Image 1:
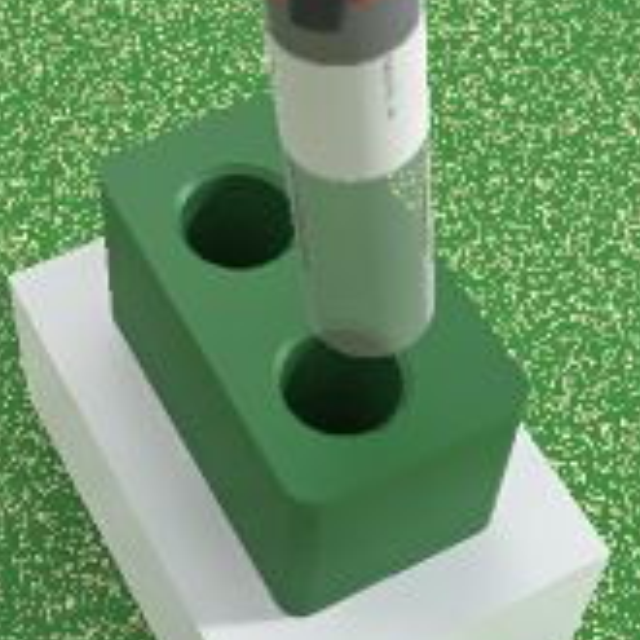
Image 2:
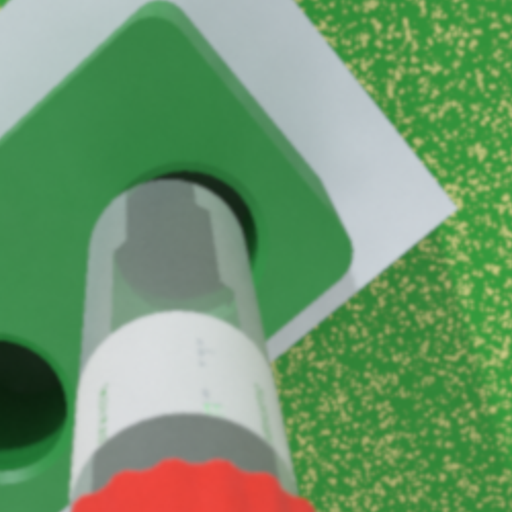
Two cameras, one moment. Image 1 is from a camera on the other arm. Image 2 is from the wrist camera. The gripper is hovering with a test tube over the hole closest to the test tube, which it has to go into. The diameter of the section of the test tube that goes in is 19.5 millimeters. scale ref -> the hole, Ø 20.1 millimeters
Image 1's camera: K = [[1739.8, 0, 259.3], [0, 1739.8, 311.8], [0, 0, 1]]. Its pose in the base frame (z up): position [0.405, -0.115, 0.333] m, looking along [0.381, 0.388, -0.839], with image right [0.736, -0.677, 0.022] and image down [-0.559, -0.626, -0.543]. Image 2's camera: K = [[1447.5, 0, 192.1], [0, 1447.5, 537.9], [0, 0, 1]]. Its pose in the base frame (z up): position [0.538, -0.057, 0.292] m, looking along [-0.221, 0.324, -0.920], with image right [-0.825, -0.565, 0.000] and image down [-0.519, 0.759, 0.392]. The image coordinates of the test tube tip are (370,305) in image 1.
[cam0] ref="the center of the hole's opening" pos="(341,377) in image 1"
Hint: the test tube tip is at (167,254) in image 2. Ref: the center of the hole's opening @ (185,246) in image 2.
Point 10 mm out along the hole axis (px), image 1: (345,344)
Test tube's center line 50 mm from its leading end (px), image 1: (351,97)
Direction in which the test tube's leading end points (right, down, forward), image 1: [0.10, 0.53, 0.84]
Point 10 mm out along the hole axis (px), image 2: (185,261)
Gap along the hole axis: 18.9 mm
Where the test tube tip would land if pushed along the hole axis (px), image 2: (169,225)
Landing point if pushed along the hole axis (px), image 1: (361,369)
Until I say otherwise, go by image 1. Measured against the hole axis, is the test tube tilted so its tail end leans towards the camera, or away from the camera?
Towards
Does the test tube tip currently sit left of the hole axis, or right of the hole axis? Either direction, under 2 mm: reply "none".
Right
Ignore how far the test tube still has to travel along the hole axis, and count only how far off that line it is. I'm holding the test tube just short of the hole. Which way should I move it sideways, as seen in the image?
Left.
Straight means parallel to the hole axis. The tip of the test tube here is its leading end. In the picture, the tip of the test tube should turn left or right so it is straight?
left
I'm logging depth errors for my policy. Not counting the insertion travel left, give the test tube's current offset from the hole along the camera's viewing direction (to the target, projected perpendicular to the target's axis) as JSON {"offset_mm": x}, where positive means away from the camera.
{"offset_mm": 2.0}
